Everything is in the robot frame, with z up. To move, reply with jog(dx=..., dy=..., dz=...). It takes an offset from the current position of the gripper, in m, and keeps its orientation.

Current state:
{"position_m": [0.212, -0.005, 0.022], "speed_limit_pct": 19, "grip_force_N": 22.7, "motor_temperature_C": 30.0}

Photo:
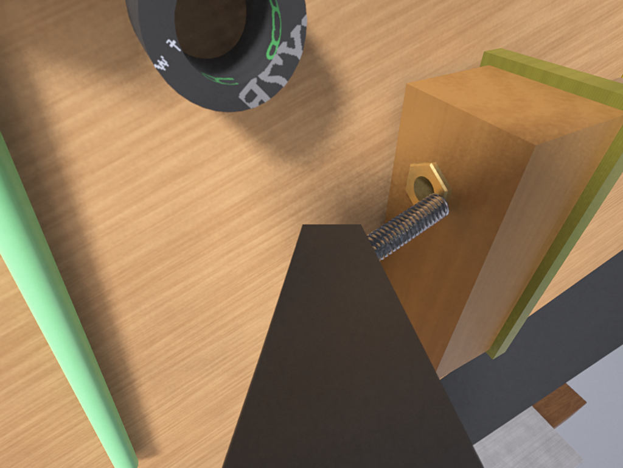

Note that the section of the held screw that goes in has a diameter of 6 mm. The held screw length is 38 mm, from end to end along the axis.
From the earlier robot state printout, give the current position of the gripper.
[0.212, -0.005, 0.022]
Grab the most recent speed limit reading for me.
19%
